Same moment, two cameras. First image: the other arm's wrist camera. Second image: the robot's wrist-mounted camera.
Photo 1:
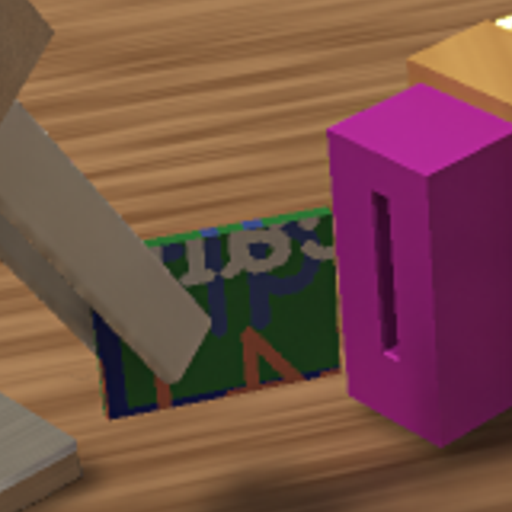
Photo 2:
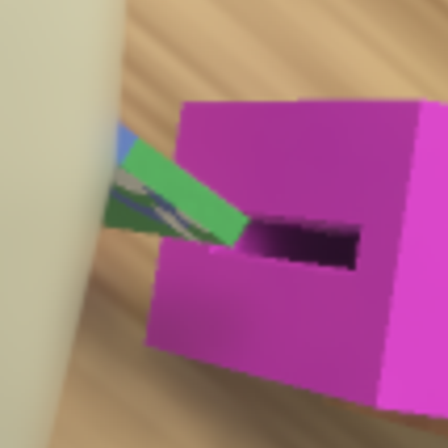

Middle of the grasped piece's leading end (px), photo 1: (334, 291)
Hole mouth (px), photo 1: (385, 277)
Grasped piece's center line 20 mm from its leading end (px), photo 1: (186, 320)
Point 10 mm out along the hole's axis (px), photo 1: (329, 307)
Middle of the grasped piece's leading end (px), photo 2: (169, 224)
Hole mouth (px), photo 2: (280, 240)
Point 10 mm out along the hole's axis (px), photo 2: (145, 218)
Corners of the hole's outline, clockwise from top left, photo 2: (217, 215), (358, 231), (352, 270), (212, 249)
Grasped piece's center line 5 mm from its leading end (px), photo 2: (111, 181)
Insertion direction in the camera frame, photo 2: [0.91, 0.18, 0.37]
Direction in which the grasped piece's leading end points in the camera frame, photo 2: [0.75, 0.57, 0.32]
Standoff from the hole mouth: 8.9 mm
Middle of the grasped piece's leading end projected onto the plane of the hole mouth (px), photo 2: (291, 243)
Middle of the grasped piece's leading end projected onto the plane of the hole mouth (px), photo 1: (384, 264)

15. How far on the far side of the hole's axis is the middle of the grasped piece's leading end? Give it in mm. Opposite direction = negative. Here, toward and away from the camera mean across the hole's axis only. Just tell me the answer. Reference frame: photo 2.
-2.0

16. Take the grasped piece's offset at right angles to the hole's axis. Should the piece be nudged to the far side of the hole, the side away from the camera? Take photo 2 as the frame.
Yes

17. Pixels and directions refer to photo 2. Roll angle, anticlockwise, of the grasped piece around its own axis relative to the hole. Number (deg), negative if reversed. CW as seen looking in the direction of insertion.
0.0

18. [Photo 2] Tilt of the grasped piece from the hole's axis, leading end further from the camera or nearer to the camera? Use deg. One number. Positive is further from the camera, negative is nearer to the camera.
+1.4

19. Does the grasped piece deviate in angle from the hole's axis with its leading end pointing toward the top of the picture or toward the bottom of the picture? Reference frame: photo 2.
Down

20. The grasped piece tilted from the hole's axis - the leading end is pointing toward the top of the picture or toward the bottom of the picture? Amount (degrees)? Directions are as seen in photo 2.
24.9° down
